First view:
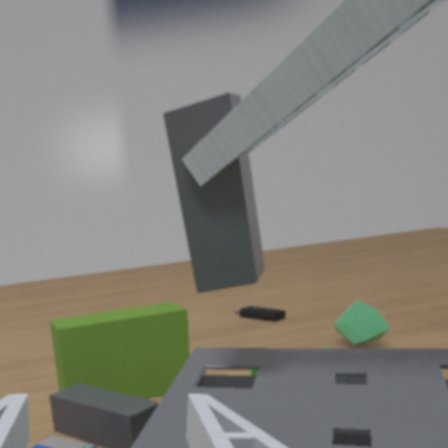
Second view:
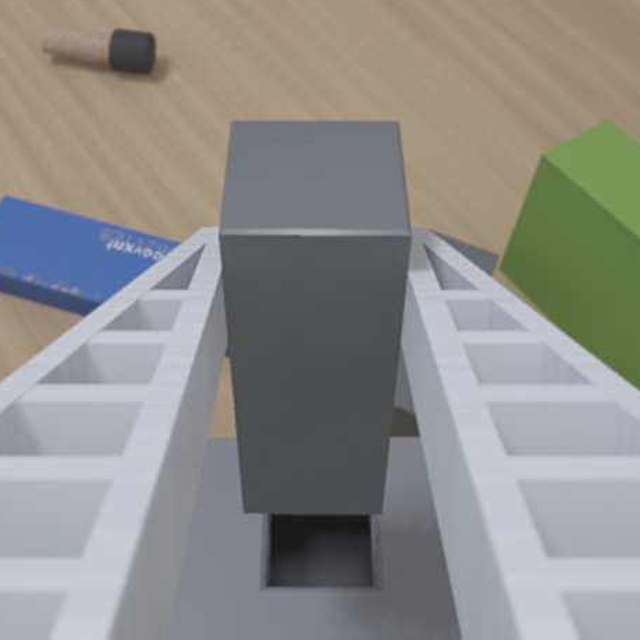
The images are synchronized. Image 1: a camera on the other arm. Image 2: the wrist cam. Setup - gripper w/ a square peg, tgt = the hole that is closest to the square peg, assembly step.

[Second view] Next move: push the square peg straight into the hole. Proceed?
Not yet. Tilt the square peg's back end 8° towards the camera, pivoting on its tip. Shift the square peg 1.7 mm right and 3.4 mm away from the camera. Then push it straight in.
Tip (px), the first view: [231, 281]
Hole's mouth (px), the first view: [227, 375]
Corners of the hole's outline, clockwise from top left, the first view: [206, 365], [258, 366], [251, 387], [194, 386]
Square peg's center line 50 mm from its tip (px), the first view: [209, 144]
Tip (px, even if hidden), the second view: [312, 457]
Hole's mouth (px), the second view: [321, 531]
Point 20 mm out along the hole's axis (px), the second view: [321, 490]
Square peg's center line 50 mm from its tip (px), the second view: [314, 249]
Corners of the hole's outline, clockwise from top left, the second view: [268, 480], [373, 480], [378, 585], [264, 585]
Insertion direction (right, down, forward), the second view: [0.00, 0.62, 0.79]
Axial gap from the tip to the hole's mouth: 41.2 mm
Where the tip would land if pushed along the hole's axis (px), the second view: [313, 546]
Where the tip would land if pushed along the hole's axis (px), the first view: [234, 377]
